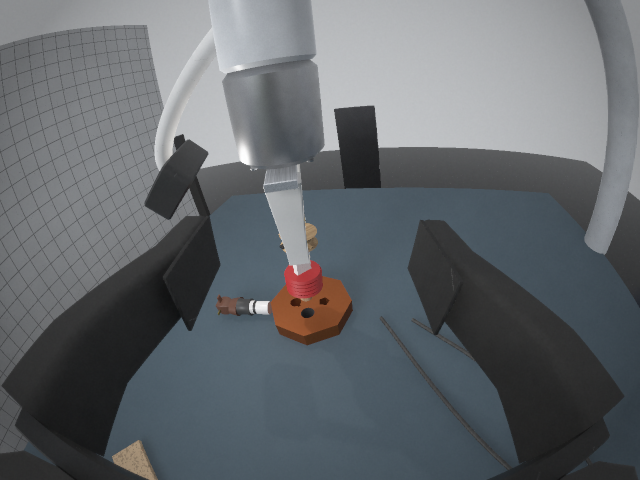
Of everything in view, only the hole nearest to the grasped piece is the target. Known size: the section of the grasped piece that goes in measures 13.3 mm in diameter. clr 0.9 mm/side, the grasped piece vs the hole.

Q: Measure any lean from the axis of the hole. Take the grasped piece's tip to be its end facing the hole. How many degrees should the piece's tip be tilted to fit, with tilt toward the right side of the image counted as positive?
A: 5°

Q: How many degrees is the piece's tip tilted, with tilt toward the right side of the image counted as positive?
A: -5°

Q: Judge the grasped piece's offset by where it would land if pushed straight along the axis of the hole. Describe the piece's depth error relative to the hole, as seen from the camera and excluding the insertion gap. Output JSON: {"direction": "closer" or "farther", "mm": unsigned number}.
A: {"direction": "farther", "mm": 2.4}

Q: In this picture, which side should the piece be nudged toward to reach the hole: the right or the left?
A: It should be nudged toward the left.

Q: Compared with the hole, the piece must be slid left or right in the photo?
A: Left

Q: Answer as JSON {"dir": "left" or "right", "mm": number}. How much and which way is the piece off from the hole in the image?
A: {"dir": "right", "mm": 3.4}
